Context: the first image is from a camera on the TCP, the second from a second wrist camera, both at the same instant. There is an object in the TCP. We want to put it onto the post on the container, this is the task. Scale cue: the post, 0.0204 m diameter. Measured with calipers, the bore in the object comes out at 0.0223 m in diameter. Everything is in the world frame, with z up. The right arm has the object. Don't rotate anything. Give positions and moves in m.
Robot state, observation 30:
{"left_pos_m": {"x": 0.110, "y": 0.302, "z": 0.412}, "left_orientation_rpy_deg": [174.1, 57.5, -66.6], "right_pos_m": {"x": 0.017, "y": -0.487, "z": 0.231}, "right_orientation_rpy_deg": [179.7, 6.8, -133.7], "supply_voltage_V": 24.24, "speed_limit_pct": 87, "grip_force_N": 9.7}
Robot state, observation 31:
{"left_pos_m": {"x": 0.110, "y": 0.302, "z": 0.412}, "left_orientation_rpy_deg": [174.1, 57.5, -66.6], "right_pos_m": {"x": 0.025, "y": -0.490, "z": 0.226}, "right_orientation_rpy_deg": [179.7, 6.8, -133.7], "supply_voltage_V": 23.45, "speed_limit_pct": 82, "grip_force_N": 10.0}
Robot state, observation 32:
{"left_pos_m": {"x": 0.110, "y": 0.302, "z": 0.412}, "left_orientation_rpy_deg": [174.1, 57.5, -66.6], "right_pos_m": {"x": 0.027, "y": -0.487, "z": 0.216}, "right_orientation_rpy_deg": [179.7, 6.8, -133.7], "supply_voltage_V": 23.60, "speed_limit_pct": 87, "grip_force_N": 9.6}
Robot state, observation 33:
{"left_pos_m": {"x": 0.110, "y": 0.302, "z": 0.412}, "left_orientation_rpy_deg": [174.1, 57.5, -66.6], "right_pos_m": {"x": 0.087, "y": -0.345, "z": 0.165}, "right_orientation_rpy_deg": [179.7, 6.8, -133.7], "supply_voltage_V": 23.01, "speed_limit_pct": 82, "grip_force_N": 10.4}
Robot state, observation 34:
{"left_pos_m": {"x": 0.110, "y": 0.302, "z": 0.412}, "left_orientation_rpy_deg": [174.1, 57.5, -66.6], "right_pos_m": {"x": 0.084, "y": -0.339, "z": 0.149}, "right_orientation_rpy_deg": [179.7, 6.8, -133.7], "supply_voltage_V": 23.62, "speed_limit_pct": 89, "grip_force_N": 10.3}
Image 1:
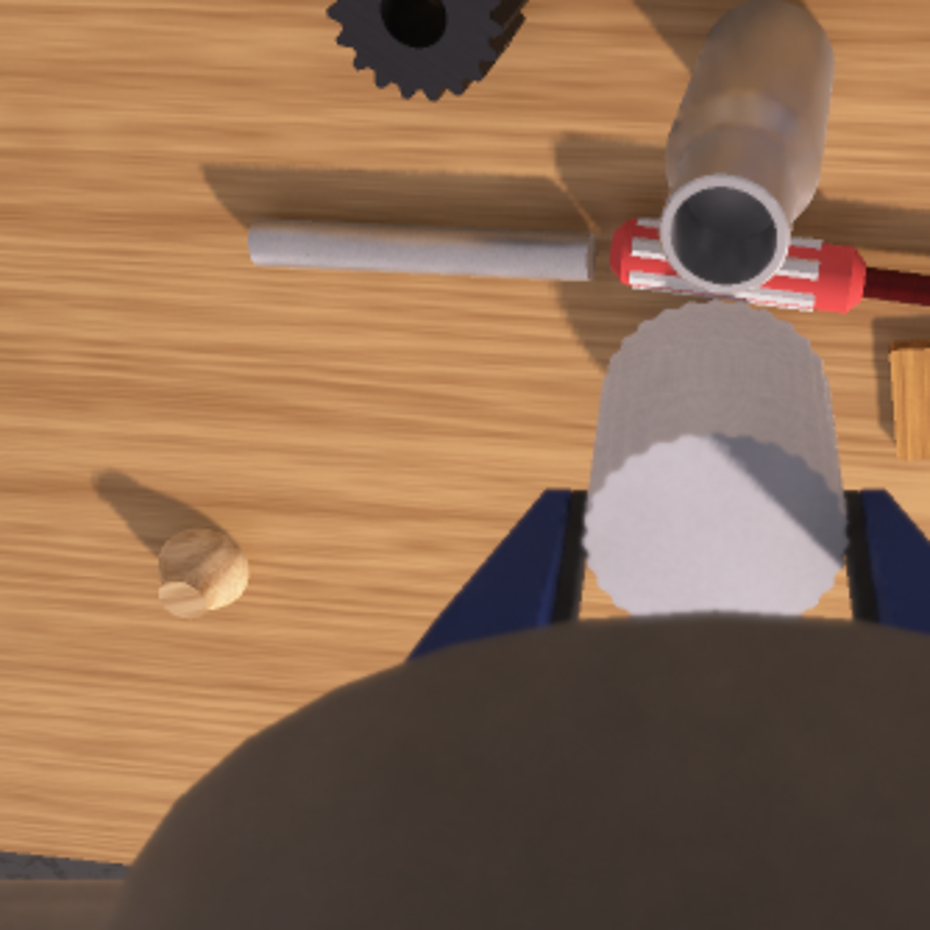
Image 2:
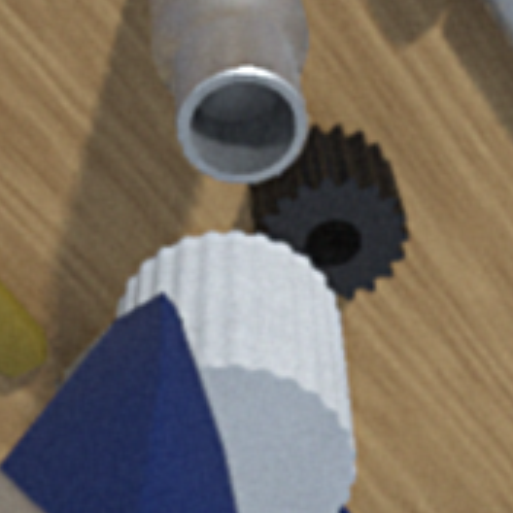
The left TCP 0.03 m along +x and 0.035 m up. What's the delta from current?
{"x": 0.030, "y": 0.000, "z": 0.035}
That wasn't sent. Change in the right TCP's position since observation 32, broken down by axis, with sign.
{"x": 0.057, "y": 0.148, "z": -0.067}
